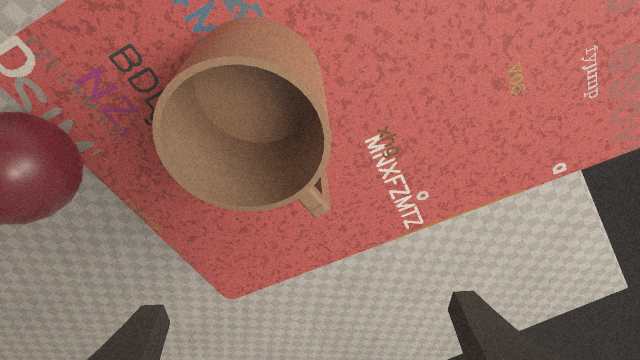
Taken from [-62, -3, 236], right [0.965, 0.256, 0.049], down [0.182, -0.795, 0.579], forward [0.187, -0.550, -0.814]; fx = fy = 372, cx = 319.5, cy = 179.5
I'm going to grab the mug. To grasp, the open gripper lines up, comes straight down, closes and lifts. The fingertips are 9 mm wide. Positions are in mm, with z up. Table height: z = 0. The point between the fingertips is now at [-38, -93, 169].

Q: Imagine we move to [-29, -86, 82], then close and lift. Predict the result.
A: The fingers miss it, and close on air.

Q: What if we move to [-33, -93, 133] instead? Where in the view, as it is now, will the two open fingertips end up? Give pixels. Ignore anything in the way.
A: [207, 230] and [430, 222]
